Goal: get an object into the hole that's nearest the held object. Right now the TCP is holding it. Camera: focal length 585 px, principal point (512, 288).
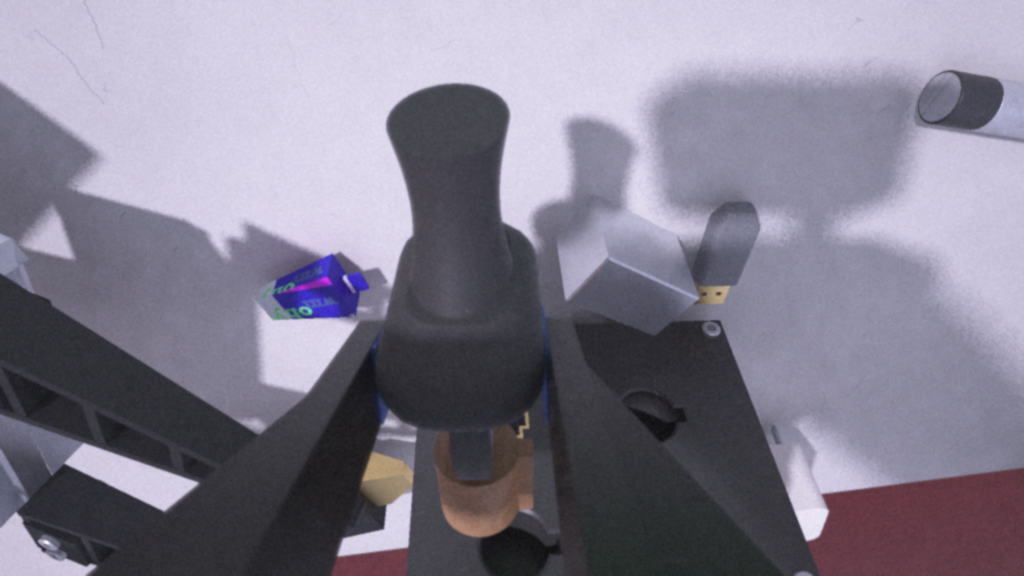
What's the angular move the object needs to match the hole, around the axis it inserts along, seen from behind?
2.3 degrees counterclockwise
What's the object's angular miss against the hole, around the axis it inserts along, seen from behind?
2.3 degrees clockwise
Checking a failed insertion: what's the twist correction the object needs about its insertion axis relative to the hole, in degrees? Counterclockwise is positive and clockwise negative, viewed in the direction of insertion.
2.3°
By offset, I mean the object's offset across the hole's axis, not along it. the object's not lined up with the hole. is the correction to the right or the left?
to the right
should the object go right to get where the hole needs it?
yes
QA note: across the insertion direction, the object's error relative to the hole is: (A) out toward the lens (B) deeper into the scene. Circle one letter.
B
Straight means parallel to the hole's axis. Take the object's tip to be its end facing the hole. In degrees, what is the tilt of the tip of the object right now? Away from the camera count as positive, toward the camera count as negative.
-6.8°
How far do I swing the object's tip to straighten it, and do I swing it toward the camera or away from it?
6.8°, away from the camera
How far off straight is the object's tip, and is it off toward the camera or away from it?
6.8°, toward the camera
